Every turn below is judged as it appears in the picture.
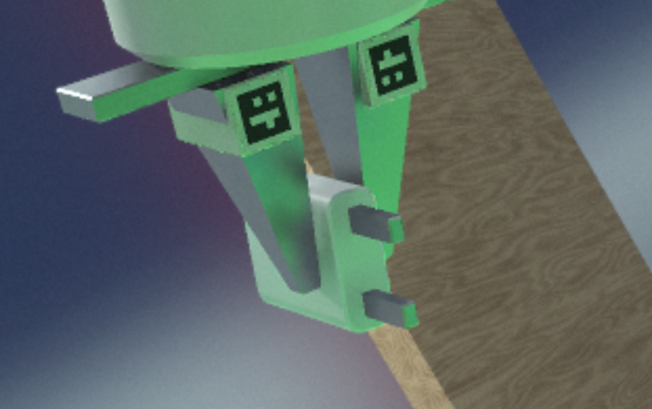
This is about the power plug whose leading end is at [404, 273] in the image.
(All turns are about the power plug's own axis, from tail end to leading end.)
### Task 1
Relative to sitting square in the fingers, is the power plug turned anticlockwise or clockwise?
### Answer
clockwise
